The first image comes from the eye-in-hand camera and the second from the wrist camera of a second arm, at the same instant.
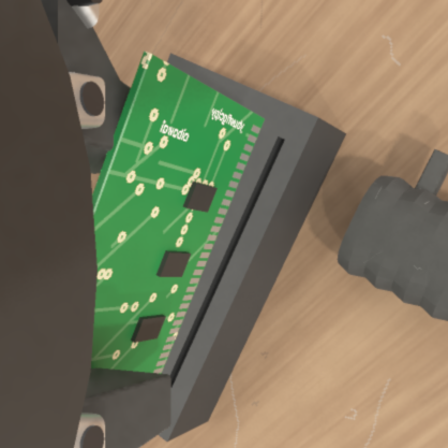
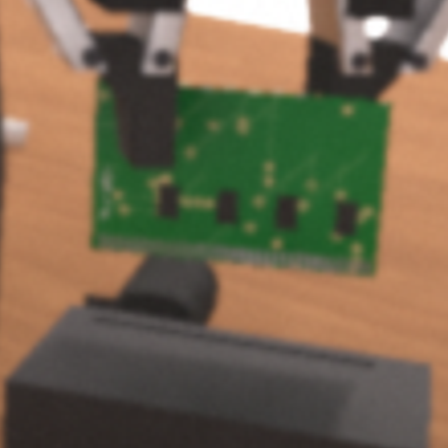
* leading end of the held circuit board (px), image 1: [200, 269]
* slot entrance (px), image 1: [222, 268]
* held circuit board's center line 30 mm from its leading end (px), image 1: [116, 268]
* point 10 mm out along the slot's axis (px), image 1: [201, 269]
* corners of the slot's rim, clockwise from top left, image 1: [276, 139], [283, 143], [173, 384], [167, 380]
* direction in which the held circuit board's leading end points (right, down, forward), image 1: [0.45, 0.00, 0.89]
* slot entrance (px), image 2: [231, 341]
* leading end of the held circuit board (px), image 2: [231, 262]
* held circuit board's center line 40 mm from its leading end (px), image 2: [242, 98]
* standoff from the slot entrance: 18.4 mm
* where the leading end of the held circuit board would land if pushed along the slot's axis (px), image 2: [223, 333]
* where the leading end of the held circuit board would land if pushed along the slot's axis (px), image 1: [238, 267]
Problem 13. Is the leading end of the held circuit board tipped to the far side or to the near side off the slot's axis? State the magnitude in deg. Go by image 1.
far side, 1°
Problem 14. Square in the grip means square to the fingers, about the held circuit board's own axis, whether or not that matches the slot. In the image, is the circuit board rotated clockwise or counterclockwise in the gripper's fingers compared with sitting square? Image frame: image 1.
clockwise
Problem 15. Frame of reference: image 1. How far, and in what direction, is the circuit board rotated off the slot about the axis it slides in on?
3 degrees counterclockwise
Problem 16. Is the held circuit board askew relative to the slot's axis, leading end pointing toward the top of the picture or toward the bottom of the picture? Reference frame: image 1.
down
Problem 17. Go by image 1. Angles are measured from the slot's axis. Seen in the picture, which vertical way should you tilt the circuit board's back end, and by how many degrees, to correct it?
Down, 2°
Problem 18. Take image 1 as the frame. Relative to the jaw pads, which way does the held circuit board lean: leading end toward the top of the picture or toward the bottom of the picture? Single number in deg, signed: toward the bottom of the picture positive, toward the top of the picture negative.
0
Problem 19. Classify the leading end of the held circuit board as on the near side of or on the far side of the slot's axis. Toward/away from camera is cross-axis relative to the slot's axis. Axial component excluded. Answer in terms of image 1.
near side
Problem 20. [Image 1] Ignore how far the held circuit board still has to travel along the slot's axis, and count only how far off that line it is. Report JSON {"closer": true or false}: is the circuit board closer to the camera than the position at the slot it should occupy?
{"closer": true}
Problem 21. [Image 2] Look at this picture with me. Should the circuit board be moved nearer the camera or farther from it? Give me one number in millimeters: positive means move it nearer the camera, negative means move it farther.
+4.2 mm
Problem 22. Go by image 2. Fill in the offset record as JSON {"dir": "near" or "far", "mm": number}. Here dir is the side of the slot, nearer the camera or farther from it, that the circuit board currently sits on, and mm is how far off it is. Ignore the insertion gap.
{"dir": "far", "mm": 4.2}
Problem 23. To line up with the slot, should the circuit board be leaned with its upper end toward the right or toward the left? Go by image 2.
Its upper end should be leaned toward the right.
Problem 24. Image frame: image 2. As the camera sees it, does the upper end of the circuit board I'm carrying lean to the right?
No
